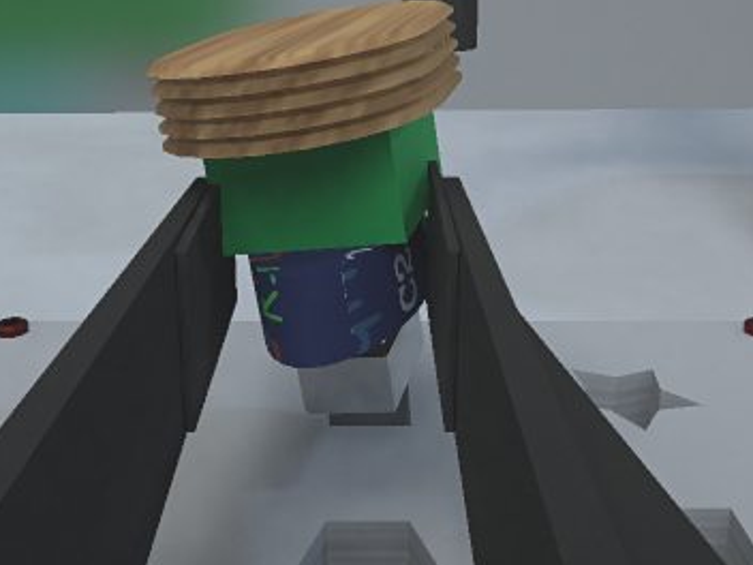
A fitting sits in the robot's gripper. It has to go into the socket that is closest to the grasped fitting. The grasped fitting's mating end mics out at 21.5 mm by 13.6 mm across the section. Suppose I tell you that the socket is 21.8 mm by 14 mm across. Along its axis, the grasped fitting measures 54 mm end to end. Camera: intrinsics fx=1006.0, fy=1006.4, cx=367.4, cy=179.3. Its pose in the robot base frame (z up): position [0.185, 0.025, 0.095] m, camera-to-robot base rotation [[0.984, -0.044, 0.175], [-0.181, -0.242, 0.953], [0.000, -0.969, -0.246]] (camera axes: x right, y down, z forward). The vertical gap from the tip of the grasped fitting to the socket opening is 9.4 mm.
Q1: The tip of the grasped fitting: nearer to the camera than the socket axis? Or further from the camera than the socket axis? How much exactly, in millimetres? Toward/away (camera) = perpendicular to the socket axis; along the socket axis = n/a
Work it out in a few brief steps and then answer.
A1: Tip at (368,380), socket at (367,394)
Gap along the axis ≈ 9.4 mm
Pushed straight in, it lands at (368,435)
Its miss has a component of 41.1 px nearer to the camera
Scale that way ≈ 2.89 px/mm
Offset = 41.1 / 2.89 = 14.2 mm
=> Nearer, 14.2 mm
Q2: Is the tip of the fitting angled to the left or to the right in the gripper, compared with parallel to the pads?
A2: Right
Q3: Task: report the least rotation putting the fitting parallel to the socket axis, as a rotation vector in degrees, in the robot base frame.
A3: [1, 9, 0]
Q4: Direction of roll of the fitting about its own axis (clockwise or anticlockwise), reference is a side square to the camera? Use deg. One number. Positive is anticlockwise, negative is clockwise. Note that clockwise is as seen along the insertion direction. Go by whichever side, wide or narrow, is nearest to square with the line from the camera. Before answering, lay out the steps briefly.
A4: Across its tip, its midline runs from (328,381) to (409,378)
Square to the camera, that would run from (327,387) to (410,372)
So it's rolled about 19° clockwise
=> -19
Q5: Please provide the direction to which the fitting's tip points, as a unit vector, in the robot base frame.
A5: [0.16, -0.02, -0.99]
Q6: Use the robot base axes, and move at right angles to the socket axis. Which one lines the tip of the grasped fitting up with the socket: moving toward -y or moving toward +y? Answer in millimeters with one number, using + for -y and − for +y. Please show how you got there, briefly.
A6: Move to the right ≈ -0.1 mm, along [0.98, -0.18, 0.00]
Move further from the camera ≈ 14.2 mm, along [0.18, 0.98, 0.00]
y: -0.1 × -0.18 + 14.2 × 0.98 = 13.9 mm
=> -13.9
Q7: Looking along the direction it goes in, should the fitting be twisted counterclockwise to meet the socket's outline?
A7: Yes.
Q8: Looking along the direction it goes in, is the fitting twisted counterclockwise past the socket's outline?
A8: No.
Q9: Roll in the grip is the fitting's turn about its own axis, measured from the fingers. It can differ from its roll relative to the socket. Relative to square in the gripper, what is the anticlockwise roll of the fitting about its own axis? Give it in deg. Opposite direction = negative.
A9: -14
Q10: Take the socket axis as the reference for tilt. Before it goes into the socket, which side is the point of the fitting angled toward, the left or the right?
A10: It's angled toward the right.
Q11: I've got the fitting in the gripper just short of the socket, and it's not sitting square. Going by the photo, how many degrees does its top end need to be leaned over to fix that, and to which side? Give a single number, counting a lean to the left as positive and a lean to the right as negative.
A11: -9°
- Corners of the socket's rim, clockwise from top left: (329,367), (406,367), (411,425), (324,425)
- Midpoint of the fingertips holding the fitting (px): (330,232)
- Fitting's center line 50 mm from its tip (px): (312,60)
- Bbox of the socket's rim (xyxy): [324, 367, 411, 425]
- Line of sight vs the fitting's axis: 64°
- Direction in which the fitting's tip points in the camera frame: [0.16, 0.95, 0.25]
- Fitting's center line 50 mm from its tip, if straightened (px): (368,55)
